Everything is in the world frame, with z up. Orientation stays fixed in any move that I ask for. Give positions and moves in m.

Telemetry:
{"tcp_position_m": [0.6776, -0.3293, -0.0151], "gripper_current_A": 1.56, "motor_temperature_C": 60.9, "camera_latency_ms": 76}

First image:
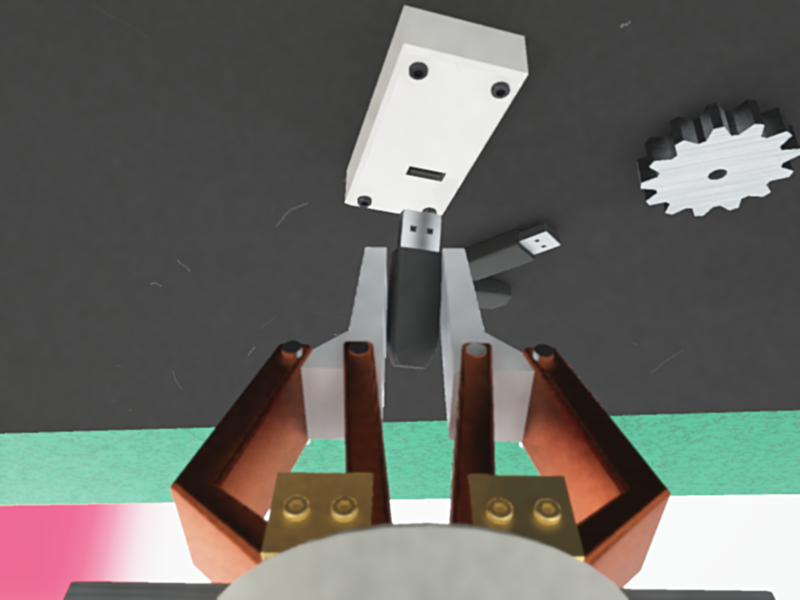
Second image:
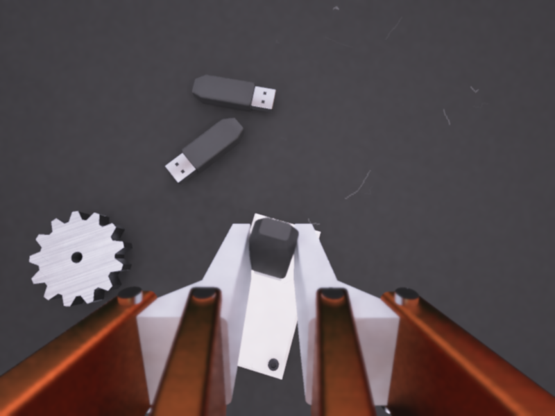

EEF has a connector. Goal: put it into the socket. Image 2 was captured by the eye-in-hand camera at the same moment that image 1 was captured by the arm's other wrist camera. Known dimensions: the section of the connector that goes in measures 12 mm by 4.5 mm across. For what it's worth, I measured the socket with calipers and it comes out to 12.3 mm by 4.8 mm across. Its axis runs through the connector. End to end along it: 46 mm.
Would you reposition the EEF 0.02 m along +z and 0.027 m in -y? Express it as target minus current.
[0.0000, -0.0270, 0.0200]
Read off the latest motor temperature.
60.9 C
